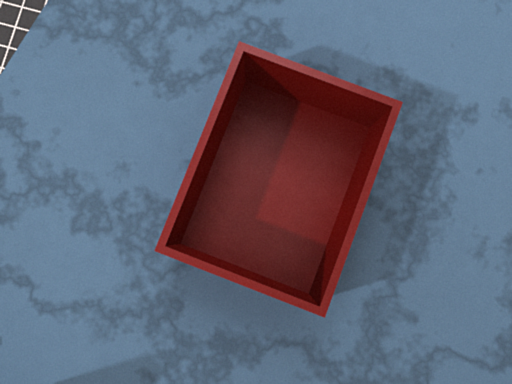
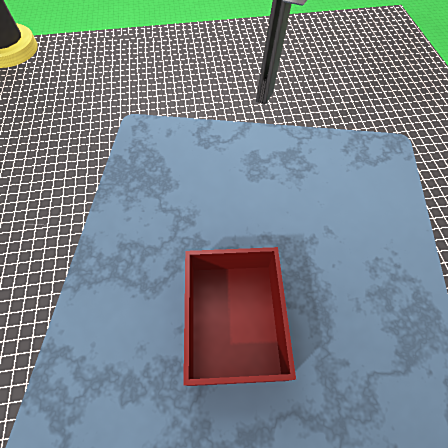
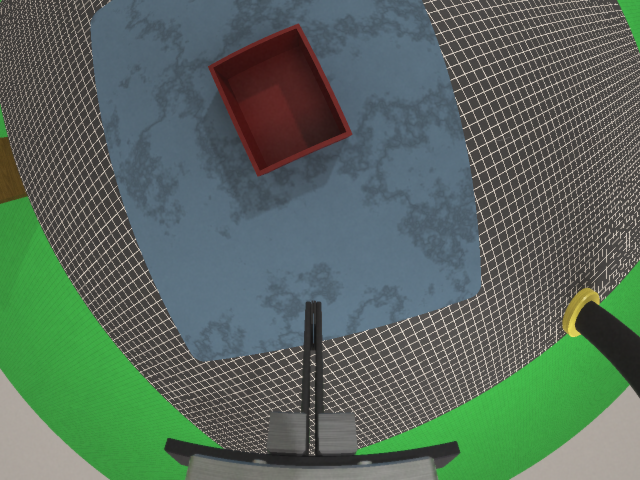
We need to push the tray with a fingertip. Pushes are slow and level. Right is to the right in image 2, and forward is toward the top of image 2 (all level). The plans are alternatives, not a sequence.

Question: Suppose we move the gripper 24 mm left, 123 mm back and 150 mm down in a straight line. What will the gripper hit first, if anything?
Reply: The tray

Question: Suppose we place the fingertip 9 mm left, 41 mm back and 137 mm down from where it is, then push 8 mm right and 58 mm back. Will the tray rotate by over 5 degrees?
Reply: Yes.

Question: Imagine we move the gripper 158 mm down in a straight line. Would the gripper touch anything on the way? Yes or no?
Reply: Yes

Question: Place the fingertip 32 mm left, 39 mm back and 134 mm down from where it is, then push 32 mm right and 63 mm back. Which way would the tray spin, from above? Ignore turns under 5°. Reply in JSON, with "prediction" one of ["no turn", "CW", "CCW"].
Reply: {"prediction": "CW"}

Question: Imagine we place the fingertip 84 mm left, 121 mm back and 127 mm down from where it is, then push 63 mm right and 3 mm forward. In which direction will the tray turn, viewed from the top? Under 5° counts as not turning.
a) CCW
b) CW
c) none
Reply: b

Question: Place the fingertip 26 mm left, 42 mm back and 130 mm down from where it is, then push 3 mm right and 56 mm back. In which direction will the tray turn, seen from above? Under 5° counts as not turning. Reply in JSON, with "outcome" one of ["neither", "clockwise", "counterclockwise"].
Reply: {"outcome": "neither"}

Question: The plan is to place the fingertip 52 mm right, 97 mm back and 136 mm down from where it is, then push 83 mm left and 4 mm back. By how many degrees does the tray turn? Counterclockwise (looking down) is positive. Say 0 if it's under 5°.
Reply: 36

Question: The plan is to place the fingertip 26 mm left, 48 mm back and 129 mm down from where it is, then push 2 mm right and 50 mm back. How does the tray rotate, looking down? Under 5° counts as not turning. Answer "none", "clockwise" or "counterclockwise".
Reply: none

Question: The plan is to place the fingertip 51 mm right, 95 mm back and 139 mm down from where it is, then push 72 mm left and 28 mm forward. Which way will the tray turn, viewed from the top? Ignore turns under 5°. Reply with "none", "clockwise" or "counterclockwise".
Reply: counterclockwise

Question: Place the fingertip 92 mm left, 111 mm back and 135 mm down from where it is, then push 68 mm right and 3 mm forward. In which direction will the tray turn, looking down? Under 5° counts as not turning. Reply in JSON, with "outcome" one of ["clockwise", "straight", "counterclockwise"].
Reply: {"outcome": "clockwise"}

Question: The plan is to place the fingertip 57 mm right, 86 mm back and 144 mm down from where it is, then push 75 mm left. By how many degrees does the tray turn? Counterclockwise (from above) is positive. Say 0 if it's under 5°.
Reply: 28
